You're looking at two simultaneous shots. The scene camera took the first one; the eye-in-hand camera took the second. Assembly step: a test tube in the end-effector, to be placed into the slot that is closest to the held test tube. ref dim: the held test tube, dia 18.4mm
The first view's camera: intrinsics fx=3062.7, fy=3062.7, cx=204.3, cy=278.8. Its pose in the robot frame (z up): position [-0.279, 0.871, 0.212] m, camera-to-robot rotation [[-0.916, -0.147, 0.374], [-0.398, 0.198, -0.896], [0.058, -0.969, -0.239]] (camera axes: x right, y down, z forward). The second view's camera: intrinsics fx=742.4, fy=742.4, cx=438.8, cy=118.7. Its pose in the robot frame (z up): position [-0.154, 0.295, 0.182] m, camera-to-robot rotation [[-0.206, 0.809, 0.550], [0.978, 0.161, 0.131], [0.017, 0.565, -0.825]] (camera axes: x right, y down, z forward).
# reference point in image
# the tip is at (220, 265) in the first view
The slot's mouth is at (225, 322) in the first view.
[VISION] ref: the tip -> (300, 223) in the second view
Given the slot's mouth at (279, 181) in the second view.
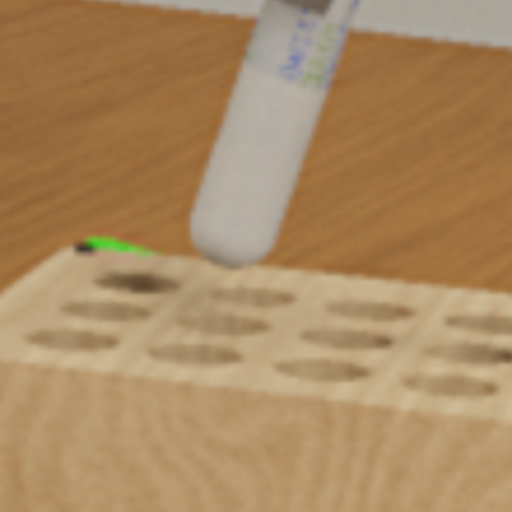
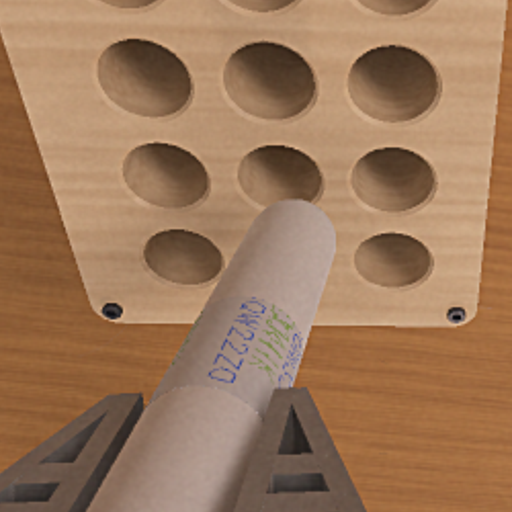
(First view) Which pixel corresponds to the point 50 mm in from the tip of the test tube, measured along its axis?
(297, 43)

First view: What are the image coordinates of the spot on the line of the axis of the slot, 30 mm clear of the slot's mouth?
(234, 185)

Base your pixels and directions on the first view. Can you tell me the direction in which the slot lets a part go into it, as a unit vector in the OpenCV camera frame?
[-0.06, 0.97, 0.24]

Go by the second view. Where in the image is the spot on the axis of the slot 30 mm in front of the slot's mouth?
(255, 275)

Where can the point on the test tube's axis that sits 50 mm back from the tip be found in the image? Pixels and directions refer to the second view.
(234, 372)

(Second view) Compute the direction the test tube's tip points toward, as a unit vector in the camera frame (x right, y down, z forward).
[0.03, -0.33, 0.94]

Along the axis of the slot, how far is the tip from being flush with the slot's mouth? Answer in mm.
13.9 mm

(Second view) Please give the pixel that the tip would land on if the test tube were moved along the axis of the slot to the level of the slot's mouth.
(308, 182)

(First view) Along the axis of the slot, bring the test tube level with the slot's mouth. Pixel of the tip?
(216, 329)

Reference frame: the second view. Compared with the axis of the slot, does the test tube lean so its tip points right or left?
Right

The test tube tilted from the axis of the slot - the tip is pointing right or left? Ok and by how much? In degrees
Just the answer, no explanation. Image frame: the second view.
Right, 7 degrees

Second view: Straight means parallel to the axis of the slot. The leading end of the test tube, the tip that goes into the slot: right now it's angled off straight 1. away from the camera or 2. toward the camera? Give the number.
1

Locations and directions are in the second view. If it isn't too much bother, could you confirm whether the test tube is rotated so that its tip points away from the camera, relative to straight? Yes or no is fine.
Yes

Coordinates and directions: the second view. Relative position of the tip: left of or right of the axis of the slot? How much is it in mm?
Right, 6.8 mm

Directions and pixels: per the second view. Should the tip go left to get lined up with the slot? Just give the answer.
Yes

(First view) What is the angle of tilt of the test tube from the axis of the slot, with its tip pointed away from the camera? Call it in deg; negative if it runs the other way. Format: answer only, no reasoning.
0
